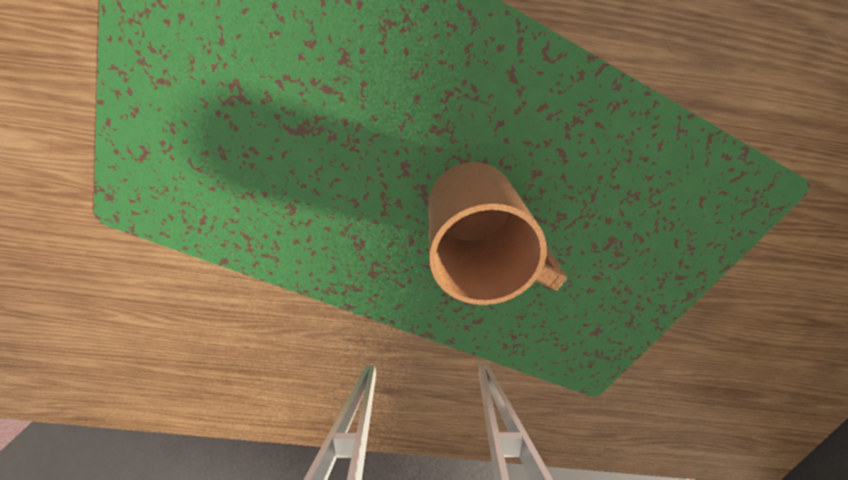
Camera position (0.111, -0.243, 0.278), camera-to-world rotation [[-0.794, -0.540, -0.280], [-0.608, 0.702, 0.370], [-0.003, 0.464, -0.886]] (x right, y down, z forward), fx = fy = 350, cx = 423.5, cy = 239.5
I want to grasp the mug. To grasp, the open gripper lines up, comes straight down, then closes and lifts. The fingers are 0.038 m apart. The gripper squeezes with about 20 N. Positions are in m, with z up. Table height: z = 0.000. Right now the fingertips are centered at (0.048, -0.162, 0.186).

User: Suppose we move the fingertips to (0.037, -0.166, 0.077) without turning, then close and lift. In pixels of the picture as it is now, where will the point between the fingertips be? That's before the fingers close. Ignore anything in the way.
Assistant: (443, 240)

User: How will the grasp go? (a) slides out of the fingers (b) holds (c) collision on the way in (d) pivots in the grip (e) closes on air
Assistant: b

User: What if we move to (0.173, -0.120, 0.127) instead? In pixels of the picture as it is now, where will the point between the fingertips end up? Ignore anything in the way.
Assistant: (156, 202)

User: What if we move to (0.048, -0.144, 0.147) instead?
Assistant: (403, 328)

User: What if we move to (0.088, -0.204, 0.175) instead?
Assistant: (410, 213)

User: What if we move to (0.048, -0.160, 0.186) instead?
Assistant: (422, 373)

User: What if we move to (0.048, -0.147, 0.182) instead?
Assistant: (402, 385)

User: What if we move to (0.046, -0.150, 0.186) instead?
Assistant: (413, 390)

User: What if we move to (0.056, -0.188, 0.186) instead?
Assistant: (455, 314)
